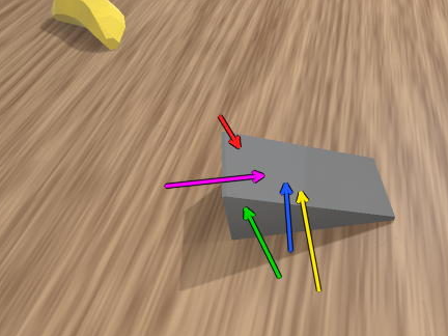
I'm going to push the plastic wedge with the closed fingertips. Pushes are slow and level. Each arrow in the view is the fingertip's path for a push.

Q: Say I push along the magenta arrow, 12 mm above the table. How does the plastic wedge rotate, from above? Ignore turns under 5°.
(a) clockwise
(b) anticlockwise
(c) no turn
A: a
